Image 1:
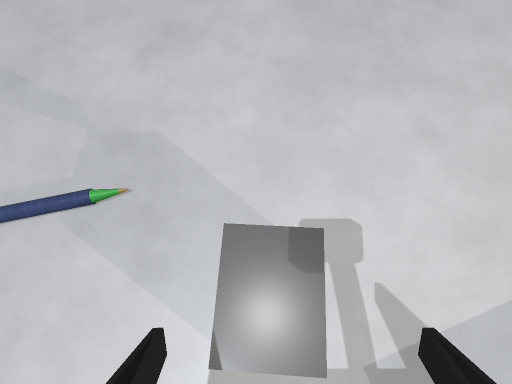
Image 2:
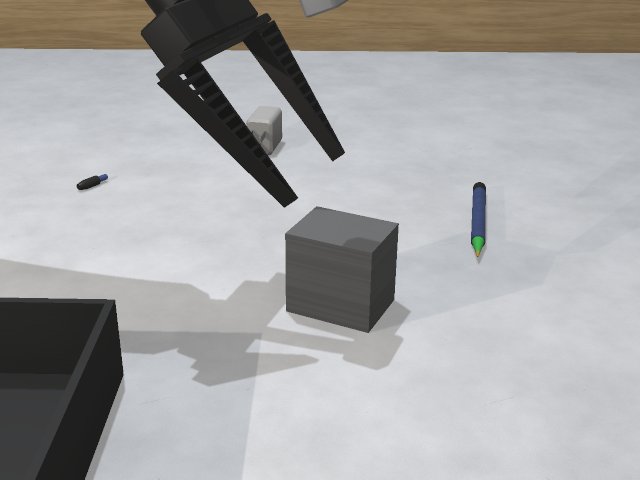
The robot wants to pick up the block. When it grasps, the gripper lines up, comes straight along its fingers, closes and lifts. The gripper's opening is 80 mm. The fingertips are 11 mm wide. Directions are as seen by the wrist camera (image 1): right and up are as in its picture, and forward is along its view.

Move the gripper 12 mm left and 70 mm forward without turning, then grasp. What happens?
It's held firmly, and lifts cleanly.
